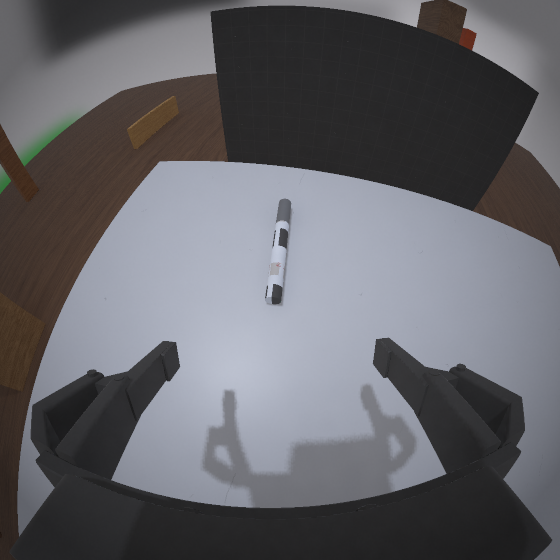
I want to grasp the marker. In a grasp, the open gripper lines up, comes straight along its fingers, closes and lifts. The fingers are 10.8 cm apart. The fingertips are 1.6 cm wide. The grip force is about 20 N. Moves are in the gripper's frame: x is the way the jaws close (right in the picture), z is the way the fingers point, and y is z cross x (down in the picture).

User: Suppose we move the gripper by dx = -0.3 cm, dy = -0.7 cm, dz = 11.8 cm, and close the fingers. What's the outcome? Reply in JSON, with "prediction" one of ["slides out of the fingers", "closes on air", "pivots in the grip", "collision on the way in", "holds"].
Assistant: {"prediction": "holds"}

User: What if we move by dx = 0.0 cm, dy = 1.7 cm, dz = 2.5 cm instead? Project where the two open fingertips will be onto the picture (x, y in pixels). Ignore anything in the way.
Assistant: (195, 361) and (357, 359)

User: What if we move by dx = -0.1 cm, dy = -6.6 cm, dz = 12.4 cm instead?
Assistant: (218, 235) and (328, 233)

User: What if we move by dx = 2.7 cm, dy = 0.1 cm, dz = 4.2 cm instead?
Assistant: (236, 331) and (386, 325)

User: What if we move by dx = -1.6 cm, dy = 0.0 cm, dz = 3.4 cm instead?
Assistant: (174, 331) and (332, 331)

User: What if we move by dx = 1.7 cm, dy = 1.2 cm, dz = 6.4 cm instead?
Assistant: (229, 333) and (362, 329)

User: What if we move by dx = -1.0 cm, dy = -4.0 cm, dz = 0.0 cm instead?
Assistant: (153, 283) and (363, 281)

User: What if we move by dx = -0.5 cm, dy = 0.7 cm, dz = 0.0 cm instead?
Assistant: (172, 364) and (365, 362)

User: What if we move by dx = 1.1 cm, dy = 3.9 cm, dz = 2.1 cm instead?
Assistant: (213, 391) and (369, 386)
